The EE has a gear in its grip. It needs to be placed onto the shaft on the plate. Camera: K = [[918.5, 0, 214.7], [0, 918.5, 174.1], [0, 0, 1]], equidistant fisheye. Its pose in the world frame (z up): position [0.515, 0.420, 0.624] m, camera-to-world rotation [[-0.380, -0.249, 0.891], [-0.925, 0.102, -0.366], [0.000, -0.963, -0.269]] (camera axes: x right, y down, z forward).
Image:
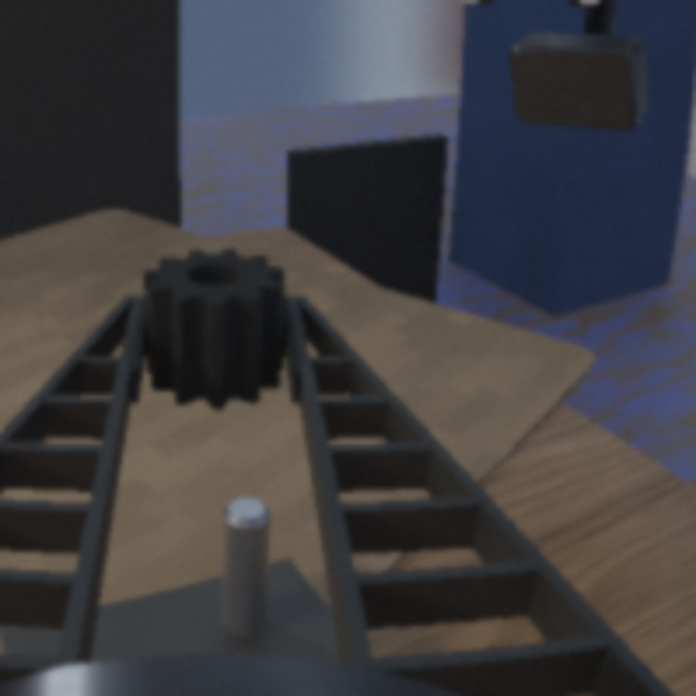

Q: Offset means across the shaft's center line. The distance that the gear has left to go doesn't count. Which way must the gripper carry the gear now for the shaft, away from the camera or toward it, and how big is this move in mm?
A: Away from the camera, 3.8 mm.

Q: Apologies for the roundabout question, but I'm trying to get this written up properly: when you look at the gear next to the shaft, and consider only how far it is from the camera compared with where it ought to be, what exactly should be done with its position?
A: Move it farther from the camera

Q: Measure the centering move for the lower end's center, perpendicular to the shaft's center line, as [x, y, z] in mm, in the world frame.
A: [0.7, -8.0, 0.0]

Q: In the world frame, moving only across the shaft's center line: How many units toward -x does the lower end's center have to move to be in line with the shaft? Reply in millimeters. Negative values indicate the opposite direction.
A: -0.7

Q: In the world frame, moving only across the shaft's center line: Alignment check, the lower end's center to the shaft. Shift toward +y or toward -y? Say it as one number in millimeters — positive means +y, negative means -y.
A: -8.0
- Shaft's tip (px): [246, 508]
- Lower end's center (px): [215, 375]
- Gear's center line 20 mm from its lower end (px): [214, 286]
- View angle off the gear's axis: 60.8°
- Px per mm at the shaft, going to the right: 4.4
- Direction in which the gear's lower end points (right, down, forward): [0.01, 0.96, 0.29]
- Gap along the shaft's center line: 36.9 mm
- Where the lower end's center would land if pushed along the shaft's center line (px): [215, 517]
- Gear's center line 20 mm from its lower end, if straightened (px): [215, 285]
